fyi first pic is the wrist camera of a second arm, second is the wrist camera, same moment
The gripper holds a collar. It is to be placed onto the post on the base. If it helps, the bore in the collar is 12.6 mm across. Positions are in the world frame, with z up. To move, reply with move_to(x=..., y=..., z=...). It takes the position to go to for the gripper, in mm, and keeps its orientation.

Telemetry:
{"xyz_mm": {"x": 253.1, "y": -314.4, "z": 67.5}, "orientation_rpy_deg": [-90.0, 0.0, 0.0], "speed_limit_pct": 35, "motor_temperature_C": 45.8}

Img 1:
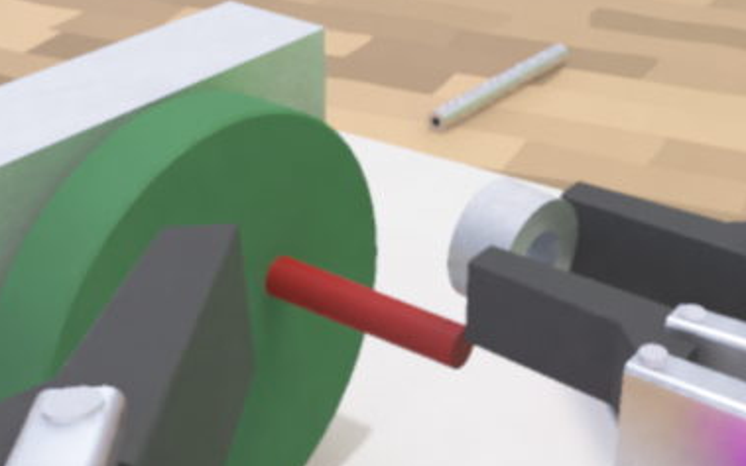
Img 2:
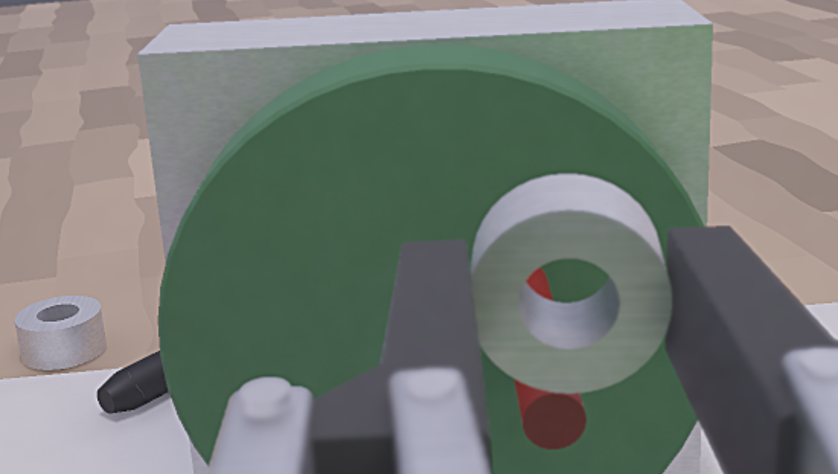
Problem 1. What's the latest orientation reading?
[-90.0, 0.0, 0.0]
